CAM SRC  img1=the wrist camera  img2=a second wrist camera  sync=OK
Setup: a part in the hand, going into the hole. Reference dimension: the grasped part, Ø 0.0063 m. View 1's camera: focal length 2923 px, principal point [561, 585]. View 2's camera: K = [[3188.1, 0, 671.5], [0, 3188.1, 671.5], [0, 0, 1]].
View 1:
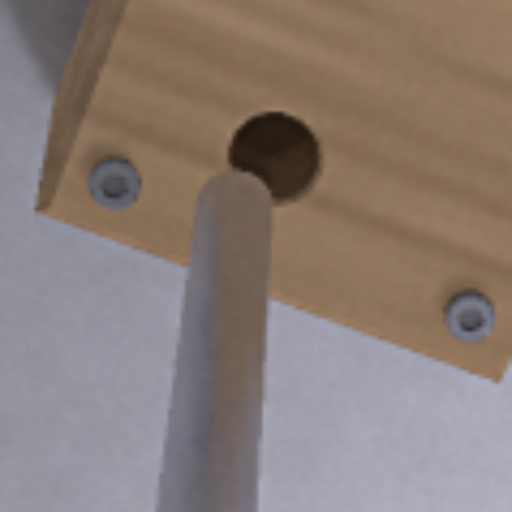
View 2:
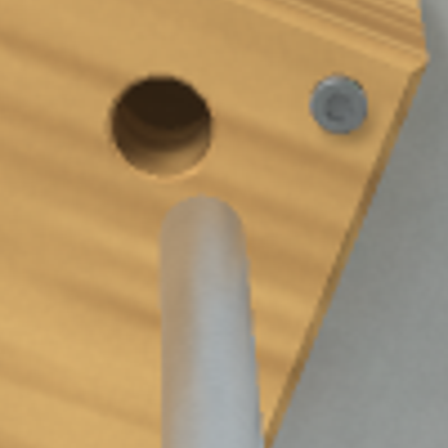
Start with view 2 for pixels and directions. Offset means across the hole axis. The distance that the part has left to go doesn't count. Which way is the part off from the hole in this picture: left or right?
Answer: right

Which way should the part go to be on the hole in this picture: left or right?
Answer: left

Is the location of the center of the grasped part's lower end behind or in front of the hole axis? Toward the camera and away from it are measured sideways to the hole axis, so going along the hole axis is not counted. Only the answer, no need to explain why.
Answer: Behind

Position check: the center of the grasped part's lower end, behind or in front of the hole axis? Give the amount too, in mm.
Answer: 1.8 mm behind

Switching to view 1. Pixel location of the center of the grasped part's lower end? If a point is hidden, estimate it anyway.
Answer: [235, 207]

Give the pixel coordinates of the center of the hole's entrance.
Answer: [274, 157]

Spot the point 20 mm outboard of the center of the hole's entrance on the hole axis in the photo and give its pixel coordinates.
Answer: [279, 228]

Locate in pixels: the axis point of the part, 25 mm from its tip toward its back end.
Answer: [225, 312]

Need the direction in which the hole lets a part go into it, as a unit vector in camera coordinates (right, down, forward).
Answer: [-0.11, -0.42, 0.90]

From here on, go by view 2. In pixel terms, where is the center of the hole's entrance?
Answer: [162, 128]

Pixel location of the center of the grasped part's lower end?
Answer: [202, 236]

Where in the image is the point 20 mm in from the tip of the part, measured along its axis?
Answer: [206, 325]

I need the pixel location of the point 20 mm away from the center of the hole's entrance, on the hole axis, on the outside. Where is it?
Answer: [153, 202]

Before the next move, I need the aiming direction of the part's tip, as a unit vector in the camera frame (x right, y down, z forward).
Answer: [-0.15, -0.42, 0.89]

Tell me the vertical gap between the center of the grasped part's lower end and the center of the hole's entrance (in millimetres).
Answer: 21.3

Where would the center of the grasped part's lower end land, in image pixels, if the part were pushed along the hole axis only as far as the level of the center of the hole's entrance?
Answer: [208, 156]

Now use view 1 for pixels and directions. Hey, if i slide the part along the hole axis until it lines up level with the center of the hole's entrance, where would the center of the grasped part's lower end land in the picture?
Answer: [232, 132]

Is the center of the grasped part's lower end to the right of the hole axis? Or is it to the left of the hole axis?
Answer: Left

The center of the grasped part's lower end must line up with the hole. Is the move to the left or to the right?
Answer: Right

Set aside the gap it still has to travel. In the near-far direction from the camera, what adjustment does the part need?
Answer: Move it farther from the camera.

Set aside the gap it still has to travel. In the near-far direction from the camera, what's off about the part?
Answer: It's too near the camera.
